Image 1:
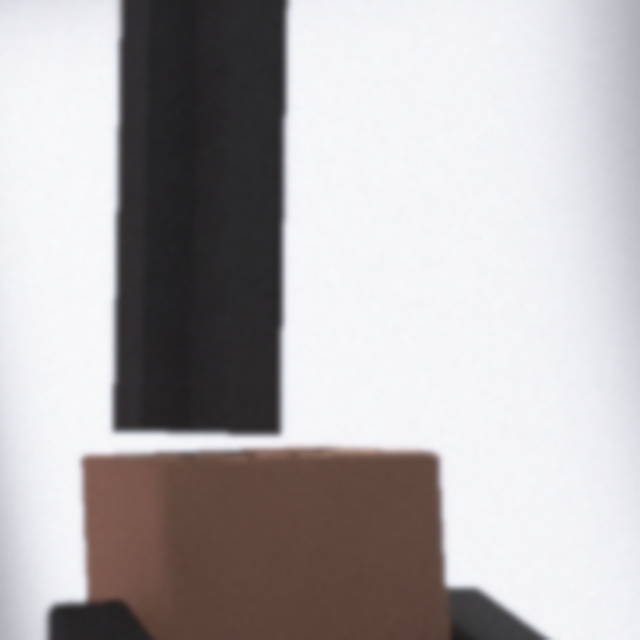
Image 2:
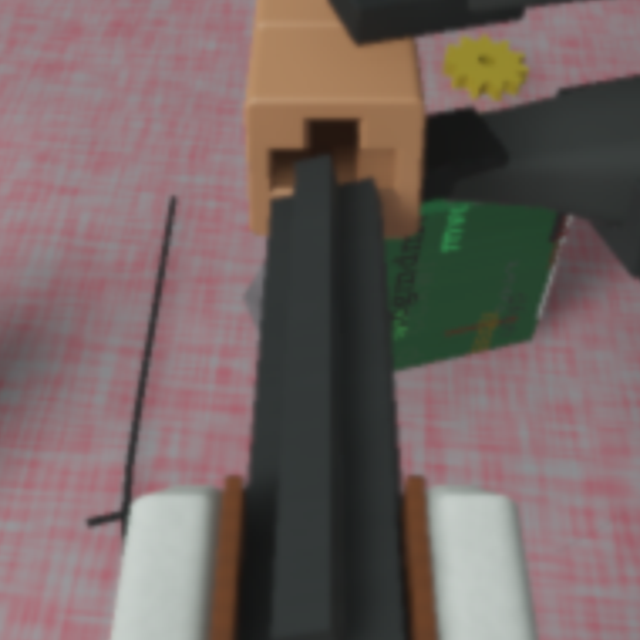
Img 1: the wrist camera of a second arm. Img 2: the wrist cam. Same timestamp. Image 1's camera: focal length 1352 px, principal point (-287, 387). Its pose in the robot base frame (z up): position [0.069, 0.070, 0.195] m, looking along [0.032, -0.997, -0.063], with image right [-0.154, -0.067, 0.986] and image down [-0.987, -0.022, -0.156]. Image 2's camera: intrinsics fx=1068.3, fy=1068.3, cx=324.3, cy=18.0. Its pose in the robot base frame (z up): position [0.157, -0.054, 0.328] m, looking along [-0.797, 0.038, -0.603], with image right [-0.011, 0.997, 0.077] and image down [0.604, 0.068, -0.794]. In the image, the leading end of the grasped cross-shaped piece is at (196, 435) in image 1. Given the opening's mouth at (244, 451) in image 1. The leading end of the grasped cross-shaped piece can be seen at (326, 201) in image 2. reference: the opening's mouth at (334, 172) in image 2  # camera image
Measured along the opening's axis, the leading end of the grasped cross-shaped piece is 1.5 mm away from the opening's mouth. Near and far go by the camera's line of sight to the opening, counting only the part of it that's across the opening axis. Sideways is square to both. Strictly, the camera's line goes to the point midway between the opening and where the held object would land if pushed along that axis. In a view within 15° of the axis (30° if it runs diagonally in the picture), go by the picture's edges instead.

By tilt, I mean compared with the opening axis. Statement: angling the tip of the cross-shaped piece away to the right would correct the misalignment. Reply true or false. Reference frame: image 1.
true
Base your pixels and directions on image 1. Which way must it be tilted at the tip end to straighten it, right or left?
right
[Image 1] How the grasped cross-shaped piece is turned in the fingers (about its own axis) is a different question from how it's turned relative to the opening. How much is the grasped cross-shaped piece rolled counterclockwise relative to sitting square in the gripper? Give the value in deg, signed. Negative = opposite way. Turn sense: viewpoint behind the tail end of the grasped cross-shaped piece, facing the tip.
+15
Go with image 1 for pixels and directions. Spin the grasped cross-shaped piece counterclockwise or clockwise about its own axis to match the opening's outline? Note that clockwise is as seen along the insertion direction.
clockwise
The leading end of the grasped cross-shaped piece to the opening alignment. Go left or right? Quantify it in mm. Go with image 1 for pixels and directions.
right, 3.7 mm
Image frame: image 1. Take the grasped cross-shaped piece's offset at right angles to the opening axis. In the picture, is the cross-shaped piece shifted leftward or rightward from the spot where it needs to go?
It's shifted leftward.
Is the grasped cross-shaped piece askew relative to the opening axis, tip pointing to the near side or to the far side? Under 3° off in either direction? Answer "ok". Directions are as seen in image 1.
ok
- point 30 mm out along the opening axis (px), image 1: (227, 96)
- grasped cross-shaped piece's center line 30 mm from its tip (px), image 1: (202, 83)
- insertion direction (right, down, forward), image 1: [0.04, 1.00, -0.02]
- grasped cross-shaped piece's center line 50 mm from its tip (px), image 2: (324, 554)
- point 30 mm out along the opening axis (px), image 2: (336, 356)
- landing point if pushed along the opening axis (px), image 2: (326, 194)
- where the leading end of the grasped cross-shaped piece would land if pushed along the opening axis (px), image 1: (197, 453)
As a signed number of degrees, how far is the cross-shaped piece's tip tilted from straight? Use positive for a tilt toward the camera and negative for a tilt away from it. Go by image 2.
-4°
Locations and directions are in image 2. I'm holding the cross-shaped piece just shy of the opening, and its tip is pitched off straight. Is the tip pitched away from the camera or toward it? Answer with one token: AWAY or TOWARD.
AWAY
